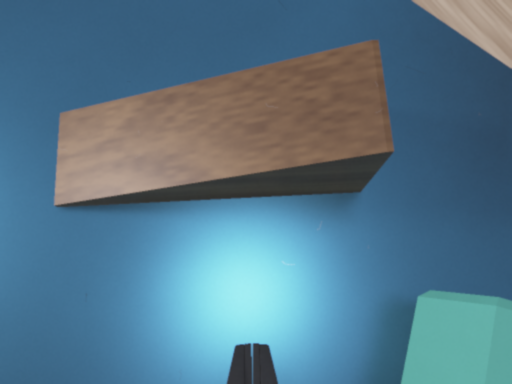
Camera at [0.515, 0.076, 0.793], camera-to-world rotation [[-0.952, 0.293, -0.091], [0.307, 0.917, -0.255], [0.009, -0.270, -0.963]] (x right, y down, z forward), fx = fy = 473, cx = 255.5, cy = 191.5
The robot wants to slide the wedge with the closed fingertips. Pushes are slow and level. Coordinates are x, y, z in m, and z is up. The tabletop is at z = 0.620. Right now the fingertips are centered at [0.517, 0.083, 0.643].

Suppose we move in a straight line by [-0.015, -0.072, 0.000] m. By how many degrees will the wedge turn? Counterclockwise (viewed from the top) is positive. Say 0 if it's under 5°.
-18

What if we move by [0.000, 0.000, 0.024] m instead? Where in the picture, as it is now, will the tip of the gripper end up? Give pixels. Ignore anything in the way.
[252, 357]

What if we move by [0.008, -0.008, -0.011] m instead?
[221, 332]
